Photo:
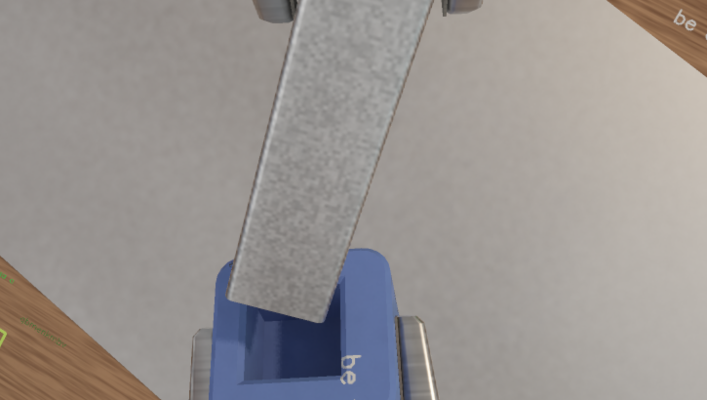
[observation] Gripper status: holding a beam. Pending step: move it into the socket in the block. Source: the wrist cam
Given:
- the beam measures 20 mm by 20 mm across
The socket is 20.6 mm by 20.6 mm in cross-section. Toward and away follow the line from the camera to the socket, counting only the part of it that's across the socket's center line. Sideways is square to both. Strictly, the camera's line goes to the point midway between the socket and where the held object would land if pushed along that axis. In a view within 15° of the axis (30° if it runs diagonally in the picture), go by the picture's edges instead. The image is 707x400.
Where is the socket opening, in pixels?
[291, 329]
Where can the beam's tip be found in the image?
[281, 278]
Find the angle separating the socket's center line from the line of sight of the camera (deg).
24
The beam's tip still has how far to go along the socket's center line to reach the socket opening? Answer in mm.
13.3 mm
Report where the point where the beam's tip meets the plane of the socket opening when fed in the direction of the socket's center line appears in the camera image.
[292, 304]
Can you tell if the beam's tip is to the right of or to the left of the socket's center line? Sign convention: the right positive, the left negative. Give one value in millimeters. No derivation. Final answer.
2.5
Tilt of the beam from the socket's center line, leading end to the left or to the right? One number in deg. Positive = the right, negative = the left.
-30
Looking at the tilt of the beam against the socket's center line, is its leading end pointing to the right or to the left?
left
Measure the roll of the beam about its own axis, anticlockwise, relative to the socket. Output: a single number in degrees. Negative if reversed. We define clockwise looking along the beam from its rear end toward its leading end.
-7
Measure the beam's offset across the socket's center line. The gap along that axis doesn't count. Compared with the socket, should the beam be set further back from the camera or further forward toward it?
Further forward
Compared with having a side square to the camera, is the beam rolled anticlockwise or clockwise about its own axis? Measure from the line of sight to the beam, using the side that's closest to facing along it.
anticlockwise
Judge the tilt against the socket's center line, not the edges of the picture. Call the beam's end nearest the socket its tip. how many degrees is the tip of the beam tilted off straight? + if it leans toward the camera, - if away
+14°
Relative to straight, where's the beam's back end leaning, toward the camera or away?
It's leaning away from the camera.
